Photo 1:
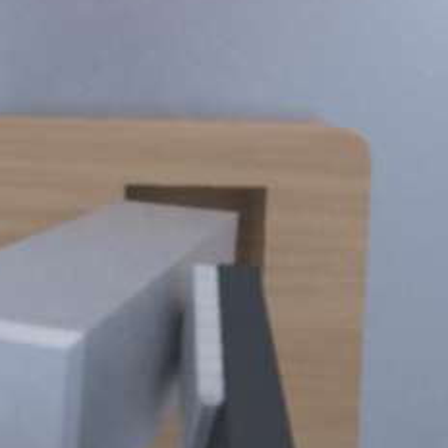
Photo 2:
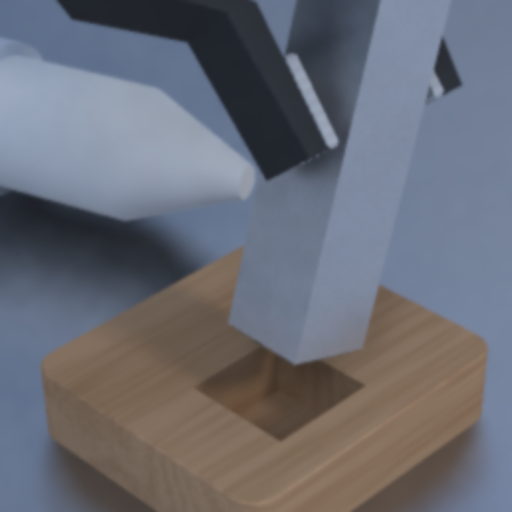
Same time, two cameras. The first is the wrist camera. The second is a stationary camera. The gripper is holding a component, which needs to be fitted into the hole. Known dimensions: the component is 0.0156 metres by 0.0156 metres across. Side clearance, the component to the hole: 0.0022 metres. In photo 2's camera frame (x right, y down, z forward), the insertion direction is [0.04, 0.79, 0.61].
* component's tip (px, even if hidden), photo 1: (175, 263)
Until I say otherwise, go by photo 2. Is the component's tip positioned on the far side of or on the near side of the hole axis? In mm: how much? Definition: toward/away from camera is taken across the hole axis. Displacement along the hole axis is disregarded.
2.1 mm to the far side
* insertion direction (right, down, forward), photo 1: [0.00, -0.11, 0.99]
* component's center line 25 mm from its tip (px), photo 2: (327, 196)
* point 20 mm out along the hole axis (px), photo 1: (210, 285)
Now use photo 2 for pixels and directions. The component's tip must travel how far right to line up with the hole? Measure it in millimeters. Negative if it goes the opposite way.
-2.4
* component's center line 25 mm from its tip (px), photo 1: (127, 302)
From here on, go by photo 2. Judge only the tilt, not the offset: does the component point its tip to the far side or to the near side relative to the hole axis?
near side
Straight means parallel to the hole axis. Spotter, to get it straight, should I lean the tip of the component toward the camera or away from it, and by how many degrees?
Away from the camera, 12°
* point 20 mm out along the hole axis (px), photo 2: (279, 285)
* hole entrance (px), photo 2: (279, 386)
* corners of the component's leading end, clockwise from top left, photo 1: (129, 207), (231, 218), (223, 321), (122, 307)
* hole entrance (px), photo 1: (193, 255)
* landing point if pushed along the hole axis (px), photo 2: (294, 378)
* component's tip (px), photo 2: (294, 340)
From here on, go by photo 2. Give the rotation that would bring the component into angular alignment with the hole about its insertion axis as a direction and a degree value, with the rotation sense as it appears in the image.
anticlockwise 3 deg
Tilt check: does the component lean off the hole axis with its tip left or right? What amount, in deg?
12 degrees left
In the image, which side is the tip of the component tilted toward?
Left
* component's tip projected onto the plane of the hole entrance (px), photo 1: (171, 253)
